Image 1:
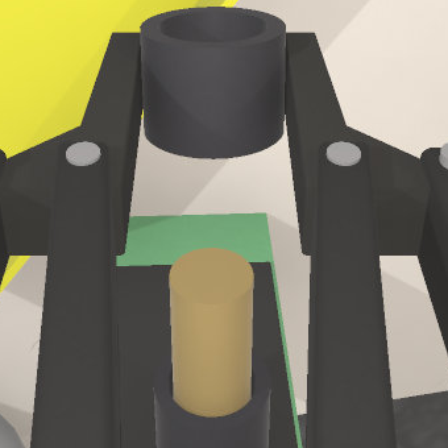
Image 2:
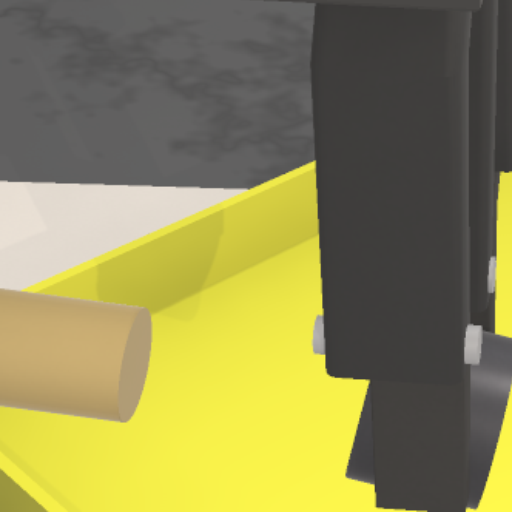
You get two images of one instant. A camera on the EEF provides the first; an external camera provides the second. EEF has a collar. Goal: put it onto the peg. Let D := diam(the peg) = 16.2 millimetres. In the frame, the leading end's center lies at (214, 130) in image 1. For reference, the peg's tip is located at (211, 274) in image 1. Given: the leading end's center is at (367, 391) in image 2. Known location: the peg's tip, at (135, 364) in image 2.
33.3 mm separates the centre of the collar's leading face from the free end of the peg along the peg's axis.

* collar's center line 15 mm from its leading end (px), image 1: (213, 47)
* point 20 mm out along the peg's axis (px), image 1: (210, 189)
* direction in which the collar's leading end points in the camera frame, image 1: [0.01, 0.94, 0.33]
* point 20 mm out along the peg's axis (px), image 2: (275, 383)
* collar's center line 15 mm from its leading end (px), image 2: (470, 417)
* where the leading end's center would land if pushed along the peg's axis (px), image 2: (134, 360)
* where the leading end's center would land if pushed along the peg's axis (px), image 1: (214, 279)
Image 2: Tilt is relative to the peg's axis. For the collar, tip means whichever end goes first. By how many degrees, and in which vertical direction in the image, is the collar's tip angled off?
6° up
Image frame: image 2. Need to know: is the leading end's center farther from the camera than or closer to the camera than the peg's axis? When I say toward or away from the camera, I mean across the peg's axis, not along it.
closer
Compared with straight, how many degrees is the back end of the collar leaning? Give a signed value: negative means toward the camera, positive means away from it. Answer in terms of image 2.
+5°
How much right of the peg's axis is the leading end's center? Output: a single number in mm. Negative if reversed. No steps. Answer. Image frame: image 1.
0.6
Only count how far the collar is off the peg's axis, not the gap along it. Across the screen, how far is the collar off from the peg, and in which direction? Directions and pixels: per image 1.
0.6 mm to the right
